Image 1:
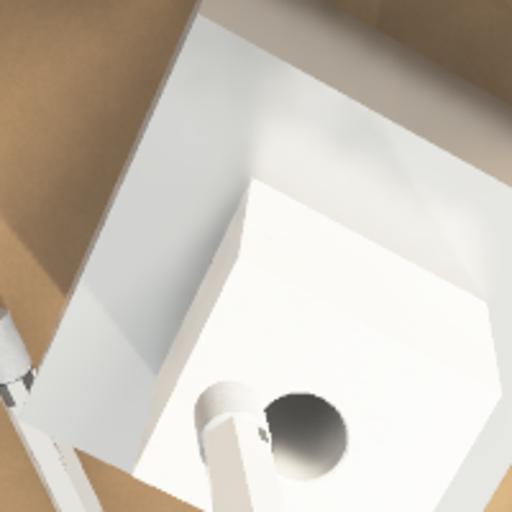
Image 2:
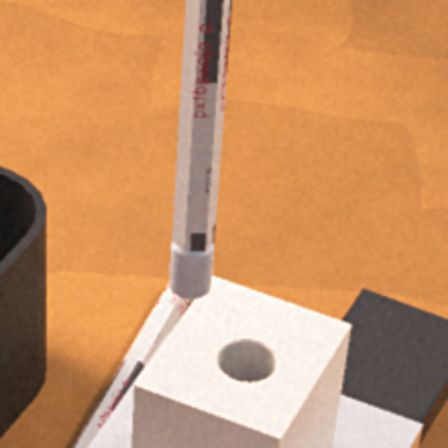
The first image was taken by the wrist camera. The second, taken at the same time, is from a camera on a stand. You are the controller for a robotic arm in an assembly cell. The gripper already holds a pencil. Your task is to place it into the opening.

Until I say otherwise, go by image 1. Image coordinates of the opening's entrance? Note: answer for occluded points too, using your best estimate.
[300, 438]
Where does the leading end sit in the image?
[227, 411]
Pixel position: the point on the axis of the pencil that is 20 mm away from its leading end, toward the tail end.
[242, 482]
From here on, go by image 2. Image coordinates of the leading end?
[189, 291]
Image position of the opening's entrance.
[247, 360]
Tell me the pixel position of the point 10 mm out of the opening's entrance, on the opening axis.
[251, 324]
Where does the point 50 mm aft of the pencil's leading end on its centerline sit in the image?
[205, 53]
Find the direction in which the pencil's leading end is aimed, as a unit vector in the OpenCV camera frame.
[-0.05, 0.75, 0.66]
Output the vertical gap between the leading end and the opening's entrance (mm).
25.4 mm
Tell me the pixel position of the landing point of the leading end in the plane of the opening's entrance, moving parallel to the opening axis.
[183, 385]
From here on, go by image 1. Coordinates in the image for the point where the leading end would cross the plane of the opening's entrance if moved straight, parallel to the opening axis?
[239, 336]
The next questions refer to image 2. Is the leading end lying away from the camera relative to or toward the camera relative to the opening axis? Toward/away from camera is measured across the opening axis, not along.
toward
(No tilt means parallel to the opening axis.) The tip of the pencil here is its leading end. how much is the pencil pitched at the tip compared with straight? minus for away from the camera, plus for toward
+8°
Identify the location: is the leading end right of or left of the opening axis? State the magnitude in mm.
left, 12.4 mm
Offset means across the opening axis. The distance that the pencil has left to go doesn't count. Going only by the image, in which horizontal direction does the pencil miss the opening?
Leftward
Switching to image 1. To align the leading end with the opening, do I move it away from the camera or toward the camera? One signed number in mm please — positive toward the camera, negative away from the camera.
-12.3
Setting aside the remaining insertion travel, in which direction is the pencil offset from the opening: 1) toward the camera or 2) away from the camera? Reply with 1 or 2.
1
